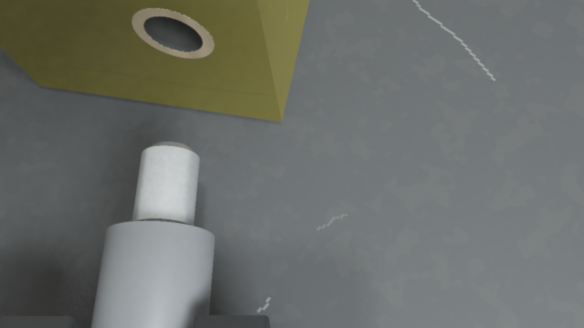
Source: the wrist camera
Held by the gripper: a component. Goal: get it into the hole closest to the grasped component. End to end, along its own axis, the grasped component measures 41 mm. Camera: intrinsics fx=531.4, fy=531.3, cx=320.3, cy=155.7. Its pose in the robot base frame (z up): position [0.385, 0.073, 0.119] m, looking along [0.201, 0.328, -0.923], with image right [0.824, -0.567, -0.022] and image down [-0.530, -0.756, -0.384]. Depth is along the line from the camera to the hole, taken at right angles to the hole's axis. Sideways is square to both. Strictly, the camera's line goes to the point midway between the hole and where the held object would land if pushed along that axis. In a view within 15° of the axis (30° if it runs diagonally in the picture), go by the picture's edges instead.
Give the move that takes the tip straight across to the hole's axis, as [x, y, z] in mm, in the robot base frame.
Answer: [-1.9, 1.9, 6.8]
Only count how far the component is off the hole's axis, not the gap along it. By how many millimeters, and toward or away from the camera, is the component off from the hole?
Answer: 5.2 mm away from the camera.
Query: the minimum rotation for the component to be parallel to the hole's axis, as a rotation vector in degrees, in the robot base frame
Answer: [0, 0, -10]
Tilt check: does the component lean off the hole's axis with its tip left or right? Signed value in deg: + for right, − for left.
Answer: -9
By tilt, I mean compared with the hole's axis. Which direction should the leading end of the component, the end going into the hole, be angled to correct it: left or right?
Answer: right
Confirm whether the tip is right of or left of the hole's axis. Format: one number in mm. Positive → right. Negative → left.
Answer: +5.1
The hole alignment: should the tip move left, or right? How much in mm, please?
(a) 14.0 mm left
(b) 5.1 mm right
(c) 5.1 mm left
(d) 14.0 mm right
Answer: c
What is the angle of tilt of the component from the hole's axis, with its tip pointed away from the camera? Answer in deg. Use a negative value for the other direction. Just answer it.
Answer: +5
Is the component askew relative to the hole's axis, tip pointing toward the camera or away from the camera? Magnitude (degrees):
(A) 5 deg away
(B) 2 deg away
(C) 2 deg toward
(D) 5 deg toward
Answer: A
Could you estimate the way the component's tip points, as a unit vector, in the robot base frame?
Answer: [0.57, 0.83, -0.01]
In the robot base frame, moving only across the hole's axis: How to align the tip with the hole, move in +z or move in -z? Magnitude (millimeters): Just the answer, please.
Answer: +z, 6.8 mm
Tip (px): (172, 149)
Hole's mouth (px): (173, 34)
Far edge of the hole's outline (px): (169, 48)
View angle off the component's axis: 67 deg
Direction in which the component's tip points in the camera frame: [0.00, -0.92, 0.39]
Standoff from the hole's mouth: 16.9 mm
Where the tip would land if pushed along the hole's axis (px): (199, 60)
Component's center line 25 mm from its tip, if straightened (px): (122, 309)
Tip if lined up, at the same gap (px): (142, 128)
